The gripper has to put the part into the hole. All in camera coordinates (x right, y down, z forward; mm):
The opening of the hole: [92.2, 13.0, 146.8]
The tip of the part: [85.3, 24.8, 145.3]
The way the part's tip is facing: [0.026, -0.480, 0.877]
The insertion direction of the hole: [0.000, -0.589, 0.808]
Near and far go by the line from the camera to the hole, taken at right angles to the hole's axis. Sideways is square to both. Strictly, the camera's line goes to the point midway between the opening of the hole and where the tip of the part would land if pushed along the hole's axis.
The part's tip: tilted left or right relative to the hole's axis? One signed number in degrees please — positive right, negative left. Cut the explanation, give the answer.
-4
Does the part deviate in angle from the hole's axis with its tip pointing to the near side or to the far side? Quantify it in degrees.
Far side, 6 degrees
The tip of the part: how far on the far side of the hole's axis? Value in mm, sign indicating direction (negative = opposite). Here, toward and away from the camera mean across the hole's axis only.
1.9
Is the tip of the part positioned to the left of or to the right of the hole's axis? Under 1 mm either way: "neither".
Left
